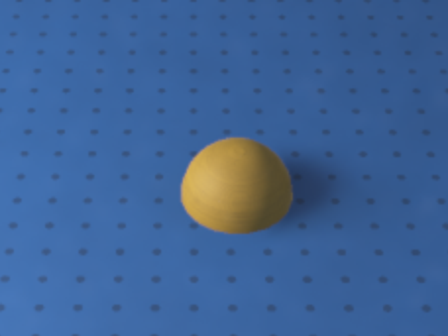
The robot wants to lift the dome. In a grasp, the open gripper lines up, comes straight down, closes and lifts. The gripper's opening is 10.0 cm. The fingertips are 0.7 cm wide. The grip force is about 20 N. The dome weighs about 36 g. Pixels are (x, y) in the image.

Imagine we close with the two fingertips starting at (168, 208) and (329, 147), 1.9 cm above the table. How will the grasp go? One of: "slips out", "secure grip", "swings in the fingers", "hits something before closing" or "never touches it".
slips out
